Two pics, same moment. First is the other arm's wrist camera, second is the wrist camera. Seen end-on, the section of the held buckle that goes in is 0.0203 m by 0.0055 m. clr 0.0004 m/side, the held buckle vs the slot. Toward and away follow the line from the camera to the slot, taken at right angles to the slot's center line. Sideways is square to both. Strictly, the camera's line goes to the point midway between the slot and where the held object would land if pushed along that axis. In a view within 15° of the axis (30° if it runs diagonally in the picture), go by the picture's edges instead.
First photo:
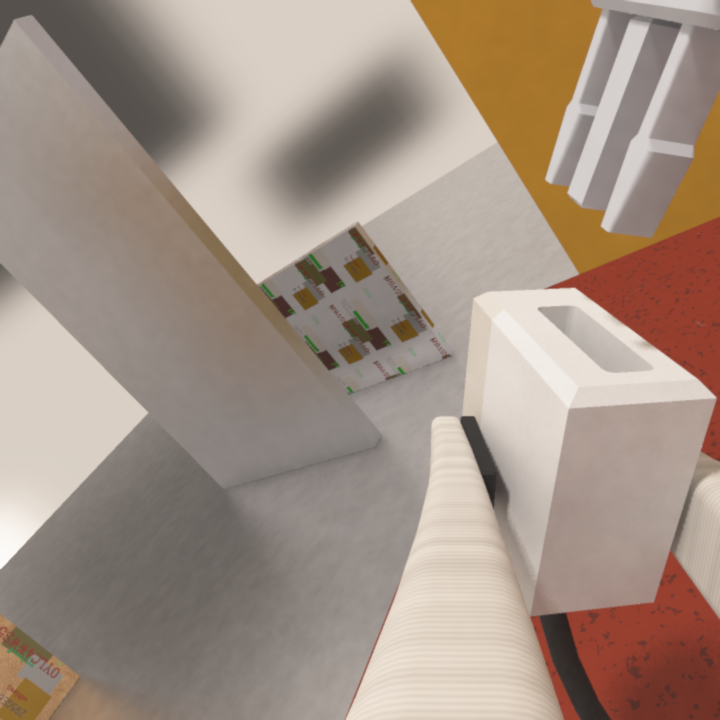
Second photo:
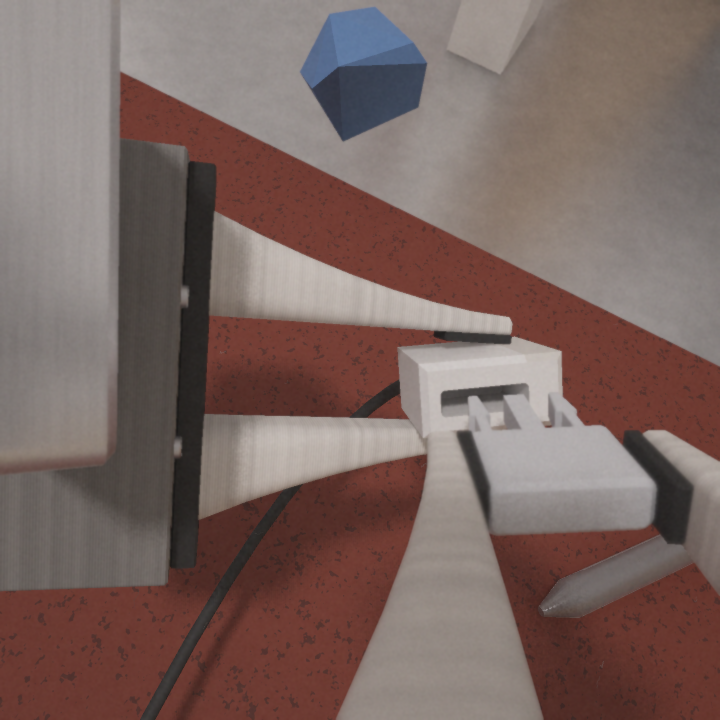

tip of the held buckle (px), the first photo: (593, 205)
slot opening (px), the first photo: (589, 335)
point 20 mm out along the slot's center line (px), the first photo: (619, 179)
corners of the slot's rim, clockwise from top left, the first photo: (534, 306), (575, 305), (657, 370), (606, 373)
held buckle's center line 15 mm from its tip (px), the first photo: (646, 70)
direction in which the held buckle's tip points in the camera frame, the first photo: [-0.17, 0.83, 0.54]
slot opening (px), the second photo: (485, 400)
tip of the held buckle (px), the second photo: (512, 406)
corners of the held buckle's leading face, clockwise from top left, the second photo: (467, 396), (558, 391), (557, 416), (468, 421)
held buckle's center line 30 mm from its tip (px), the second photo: (552, 476)
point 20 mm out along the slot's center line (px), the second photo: (514, 421)
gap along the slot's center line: 16.8 mm
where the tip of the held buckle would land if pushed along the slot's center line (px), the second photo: (488, 390)
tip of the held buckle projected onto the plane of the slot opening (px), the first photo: (571, 333)
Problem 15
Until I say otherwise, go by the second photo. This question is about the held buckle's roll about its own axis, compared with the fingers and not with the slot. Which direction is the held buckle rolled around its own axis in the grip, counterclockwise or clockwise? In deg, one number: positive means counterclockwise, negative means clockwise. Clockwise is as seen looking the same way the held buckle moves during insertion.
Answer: 3
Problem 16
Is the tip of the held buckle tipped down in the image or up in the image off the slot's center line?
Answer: up
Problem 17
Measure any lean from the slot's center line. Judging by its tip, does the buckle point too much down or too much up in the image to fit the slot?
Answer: up
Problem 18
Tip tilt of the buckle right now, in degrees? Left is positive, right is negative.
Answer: -7°
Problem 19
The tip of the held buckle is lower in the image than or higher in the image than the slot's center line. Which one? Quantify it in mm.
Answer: higher, 2.2 mm
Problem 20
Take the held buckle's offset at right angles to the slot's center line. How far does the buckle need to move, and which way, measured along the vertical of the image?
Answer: 2.2 mm toward the bottom
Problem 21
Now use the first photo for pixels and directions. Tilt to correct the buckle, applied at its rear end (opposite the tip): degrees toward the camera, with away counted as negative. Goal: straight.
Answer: -3°
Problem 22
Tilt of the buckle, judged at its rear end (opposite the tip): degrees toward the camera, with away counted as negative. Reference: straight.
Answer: 3°
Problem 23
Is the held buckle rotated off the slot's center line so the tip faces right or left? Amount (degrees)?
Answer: left, 11°
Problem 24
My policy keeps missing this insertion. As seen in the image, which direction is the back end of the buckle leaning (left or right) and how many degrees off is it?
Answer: Right, 11 degrees
